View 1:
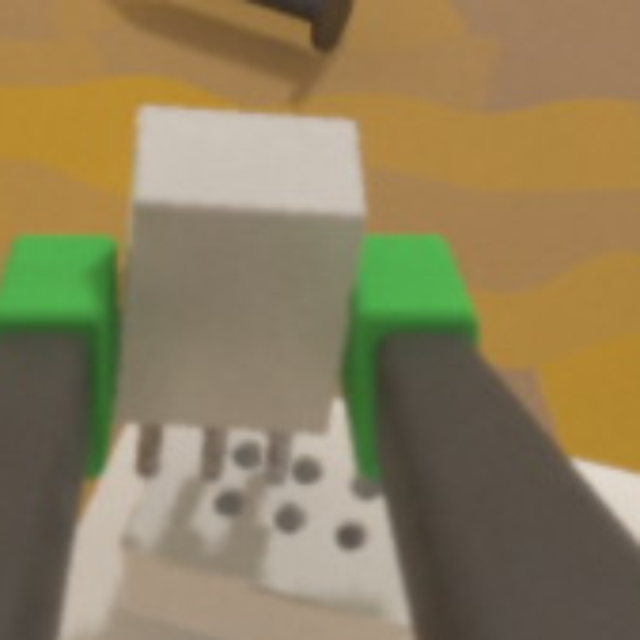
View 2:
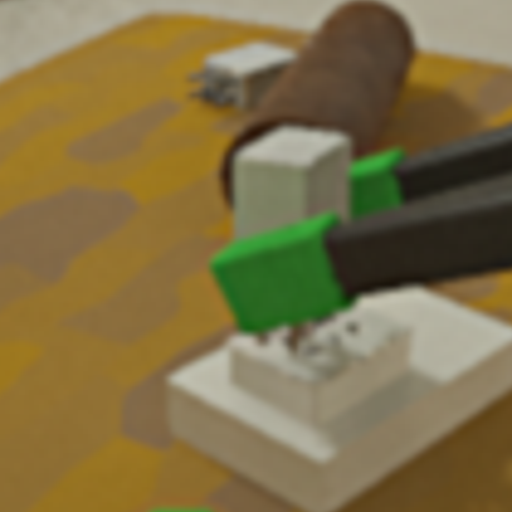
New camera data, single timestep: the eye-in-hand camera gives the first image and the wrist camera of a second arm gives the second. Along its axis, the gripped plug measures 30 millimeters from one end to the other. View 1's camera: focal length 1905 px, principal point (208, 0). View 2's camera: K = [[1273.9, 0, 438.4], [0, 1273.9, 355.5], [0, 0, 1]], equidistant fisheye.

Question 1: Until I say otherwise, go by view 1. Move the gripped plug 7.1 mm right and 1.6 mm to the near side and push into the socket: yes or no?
No. Swing the gripped plug's back end 5° left and 3° to the near side, pivoting on its bottom. Roll it 18° clockwise, as seen from its back end. Then make that move, and slide it straight in.

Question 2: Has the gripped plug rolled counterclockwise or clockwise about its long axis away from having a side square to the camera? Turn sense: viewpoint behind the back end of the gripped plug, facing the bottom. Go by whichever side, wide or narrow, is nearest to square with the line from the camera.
counterclockwise
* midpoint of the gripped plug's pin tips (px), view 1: (210, 448)
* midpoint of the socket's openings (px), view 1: (297, 494)
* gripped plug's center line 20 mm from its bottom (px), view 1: (235, 264)
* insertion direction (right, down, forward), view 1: [-0.01, 0.80, 0.60]
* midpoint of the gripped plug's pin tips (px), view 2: (292, 333)
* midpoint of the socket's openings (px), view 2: (321, 333)
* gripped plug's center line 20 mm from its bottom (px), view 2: (293, 211)
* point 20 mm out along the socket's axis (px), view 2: (324, 220)
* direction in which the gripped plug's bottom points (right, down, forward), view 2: [-0.05, 0.90, 0.43]
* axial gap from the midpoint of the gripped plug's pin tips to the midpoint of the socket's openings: 3.2 mm
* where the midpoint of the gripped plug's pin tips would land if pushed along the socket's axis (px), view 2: (291, 351)
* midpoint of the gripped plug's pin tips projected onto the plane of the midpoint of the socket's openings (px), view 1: (210, 474)

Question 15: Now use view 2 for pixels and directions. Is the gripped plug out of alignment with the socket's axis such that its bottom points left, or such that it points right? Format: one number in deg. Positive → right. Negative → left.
0
